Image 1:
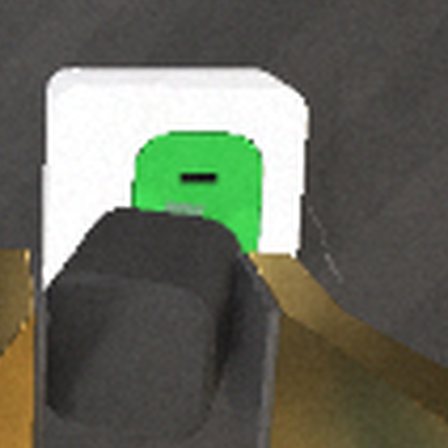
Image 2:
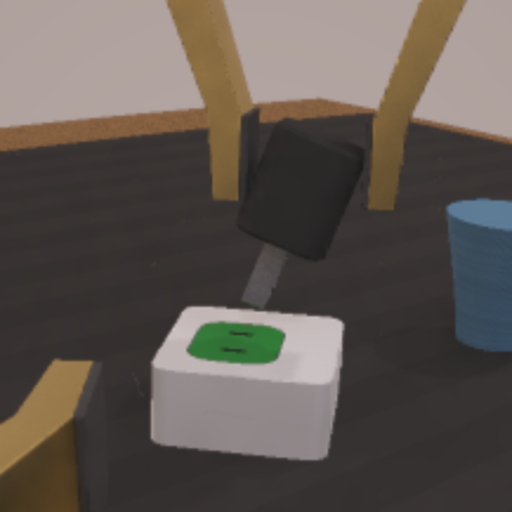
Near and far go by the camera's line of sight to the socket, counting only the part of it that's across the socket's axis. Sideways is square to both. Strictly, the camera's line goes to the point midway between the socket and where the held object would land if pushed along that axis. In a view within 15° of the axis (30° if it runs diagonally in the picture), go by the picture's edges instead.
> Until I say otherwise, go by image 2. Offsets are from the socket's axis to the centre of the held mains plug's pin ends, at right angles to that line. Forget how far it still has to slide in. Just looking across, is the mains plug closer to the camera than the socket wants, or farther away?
farther away
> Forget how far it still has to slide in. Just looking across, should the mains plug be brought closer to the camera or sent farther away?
closer
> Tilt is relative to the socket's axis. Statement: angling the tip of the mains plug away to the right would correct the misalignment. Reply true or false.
true
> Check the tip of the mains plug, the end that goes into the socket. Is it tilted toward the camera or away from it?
Toward the camera
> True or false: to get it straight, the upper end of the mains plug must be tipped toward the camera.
True
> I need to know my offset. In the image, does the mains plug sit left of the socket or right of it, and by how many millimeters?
Right of it, 4 mm
